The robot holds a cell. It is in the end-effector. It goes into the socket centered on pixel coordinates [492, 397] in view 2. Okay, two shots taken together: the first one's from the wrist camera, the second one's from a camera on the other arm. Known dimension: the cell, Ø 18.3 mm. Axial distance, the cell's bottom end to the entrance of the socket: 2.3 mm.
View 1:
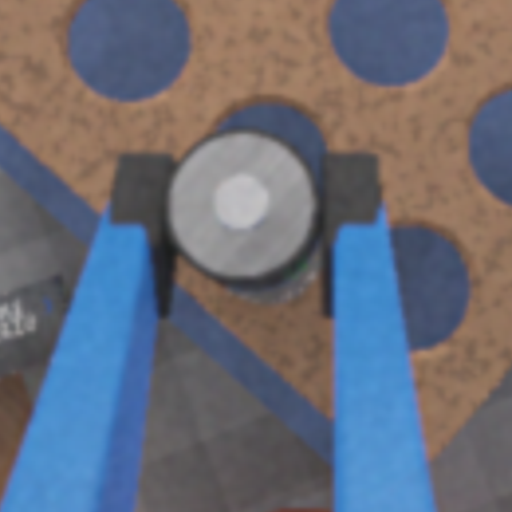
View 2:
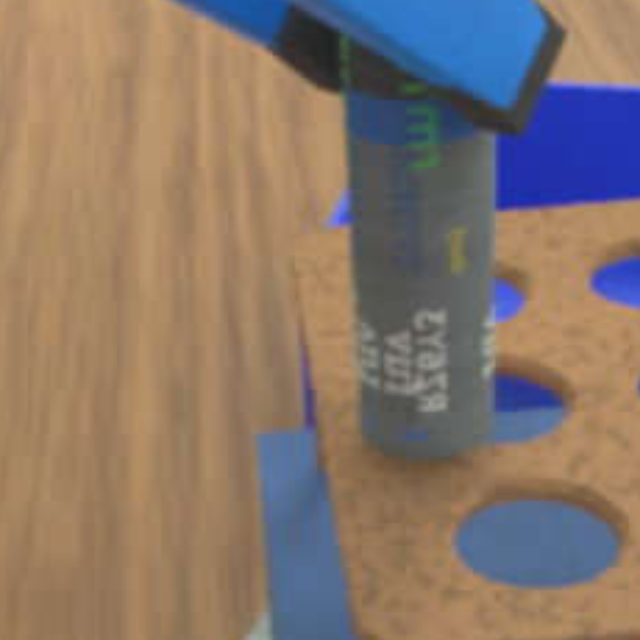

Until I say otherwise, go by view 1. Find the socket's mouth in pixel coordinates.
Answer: (268, 163)
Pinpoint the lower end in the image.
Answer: (267, 248)
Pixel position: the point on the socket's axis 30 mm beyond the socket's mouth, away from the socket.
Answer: (272, 141)
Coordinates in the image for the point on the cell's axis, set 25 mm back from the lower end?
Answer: (259, 235)
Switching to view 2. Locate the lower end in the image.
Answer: (426, 427)
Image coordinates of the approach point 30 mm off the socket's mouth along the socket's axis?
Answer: (499, 202)
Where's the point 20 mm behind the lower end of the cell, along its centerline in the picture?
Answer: (423, 292)
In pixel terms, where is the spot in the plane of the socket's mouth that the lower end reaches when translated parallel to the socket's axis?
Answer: (426, 441)
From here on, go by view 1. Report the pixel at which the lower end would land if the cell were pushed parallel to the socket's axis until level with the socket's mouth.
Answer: (267, 249)
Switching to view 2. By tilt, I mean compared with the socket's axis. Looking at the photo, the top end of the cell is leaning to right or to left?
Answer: left
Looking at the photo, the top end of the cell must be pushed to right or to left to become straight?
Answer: right
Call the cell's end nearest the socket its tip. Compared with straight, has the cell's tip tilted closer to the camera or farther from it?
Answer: Closer to the camera.
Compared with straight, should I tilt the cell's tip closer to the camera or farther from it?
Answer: Farther from the camera.
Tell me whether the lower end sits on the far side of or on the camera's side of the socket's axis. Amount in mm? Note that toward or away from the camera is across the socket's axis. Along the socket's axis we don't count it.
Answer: 11 mm to the camera's side
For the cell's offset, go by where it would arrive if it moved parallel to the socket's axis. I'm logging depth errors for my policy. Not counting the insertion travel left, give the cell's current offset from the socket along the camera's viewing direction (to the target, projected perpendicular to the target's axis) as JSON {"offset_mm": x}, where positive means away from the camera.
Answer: {"offset_mm": -11}
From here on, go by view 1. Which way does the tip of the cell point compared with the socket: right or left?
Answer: Right
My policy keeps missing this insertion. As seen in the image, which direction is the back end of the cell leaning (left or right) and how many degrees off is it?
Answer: Left, 4 degrees
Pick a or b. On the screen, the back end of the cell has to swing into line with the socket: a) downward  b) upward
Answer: a
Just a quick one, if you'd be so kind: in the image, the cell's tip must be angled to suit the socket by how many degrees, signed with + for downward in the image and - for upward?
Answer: -2°
